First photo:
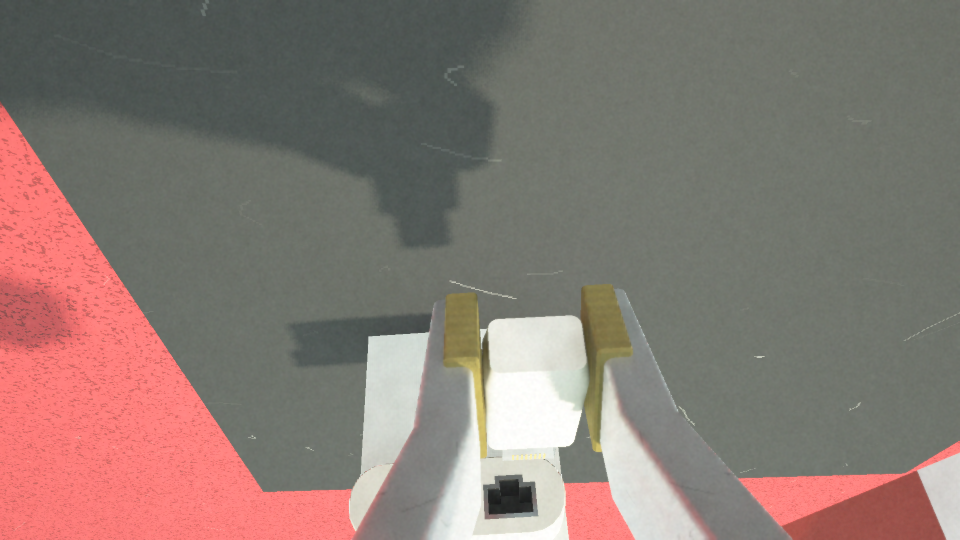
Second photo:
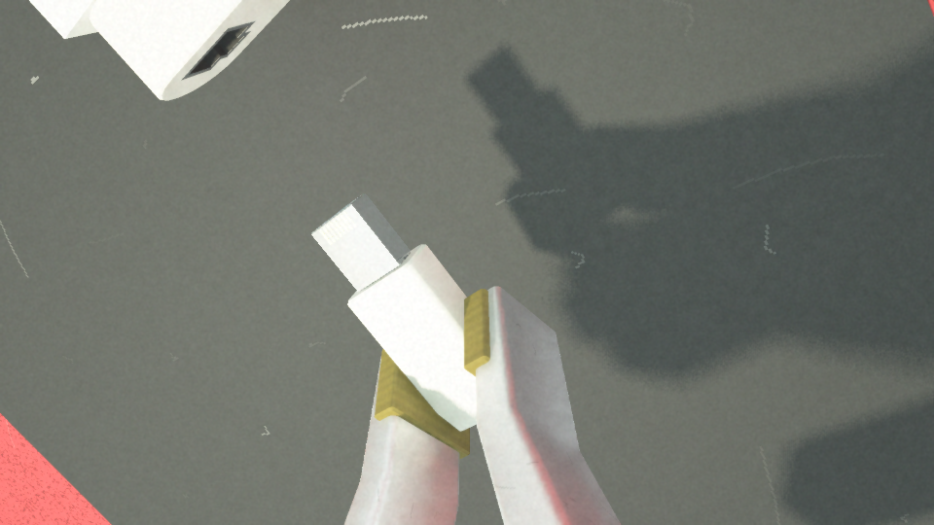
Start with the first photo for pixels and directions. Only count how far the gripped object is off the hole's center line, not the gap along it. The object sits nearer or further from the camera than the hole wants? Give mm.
Further, 1.9 mm.

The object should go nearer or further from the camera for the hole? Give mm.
Nearer, 1.9 mm.

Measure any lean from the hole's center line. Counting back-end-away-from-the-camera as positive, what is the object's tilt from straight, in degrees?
-2 degrees

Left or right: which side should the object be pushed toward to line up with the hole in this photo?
left
